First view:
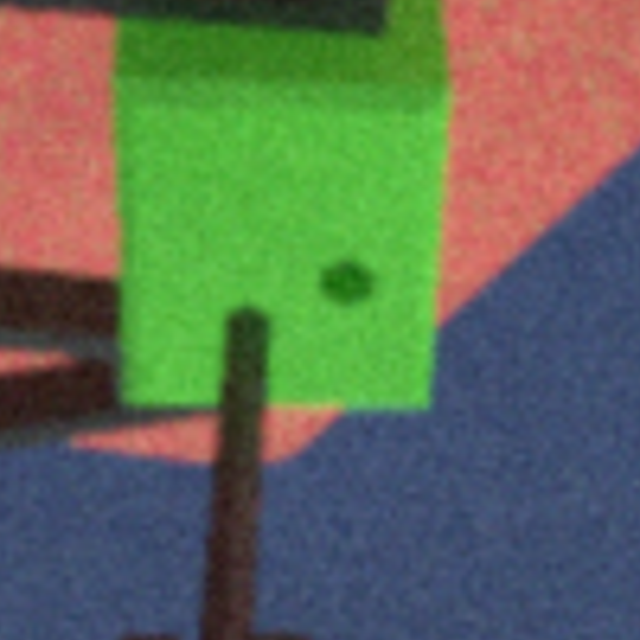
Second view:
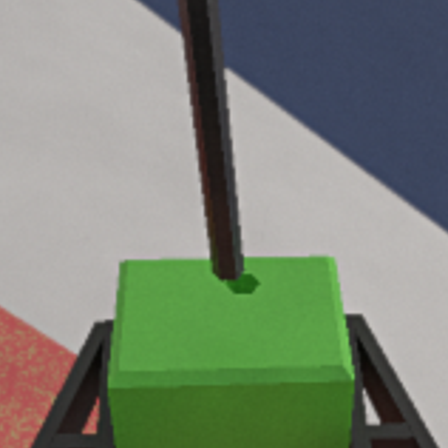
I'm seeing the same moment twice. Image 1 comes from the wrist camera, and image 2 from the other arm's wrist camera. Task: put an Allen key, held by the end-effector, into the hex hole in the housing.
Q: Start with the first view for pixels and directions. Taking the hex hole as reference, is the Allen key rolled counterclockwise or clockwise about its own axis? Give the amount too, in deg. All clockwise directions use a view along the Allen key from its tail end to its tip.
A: Can't tell exactly from this view: somewhere between 4° clockwise and 26° counterclockwise. I'd look again from closer, or from another side.

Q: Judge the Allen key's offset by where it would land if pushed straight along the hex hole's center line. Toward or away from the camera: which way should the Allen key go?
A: Away from the camera

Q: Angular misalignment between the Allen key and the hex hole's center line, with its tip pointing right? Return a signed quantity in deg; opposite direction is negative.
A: 2

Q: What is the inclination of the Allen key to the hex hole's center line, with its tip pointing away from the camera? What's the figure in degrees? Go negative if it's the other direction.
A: 4

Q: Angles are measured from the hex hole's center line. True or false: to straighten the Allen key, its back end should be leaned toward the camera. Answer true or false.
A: false
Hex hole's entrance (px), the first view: (347, 284)
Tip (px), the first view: (247, 324)
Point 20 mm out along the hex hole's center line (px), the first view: (355, 464)
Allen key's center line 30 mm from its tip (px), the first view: (228, 602)
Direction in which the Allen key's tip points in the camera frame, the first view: [0.00, -0.70, 0.72]
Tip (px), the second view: (228, 273)
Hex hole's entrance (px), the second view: (242, 283)
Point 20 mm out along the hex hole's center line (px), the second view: (240, 138)
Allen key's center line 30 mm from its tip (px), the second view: (200, 19)
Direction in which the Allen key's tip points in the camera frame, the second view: [0.03, 0.69, 0.72]
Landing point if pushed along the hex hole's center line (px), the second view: (230, 321)
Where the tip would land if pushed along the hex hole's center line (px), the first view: (248, 263)
